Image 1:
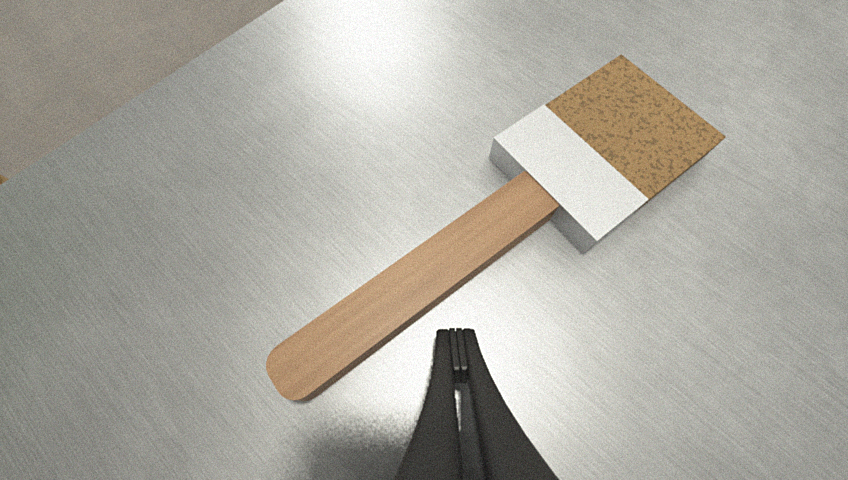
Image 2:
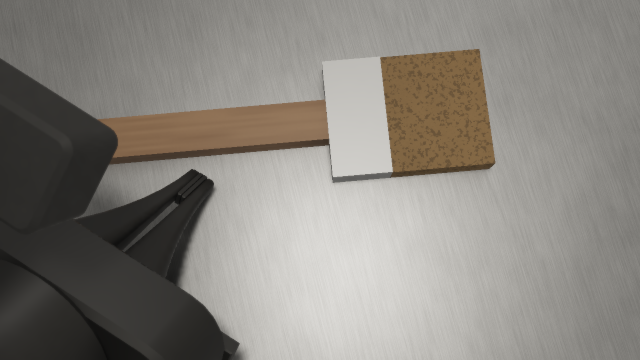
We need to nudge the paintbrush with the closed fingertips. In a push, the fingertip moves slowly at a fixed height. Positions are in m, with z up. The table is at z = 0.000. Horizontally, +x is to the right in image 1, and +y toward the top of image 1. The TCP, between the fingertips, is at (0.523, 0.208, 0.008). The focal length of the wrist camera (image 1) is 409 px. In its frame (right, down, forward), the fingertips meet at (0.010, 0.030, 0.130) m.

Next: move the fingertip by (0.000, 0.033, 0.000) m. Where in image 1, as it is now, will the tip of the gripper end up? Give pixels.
(452, 239)

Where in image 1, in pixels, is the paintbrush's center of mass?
(540, 193)

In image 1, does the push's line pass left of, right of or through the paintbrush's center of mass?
Left of it

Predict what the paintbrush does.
It slides, and turns clockwise by about 10° (seen from above).

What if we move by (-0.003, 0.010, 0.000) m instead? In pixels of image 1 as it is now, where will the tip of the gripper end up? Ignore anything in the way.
(444, 302)

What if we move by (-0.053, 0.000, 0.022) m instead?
(264, 320)
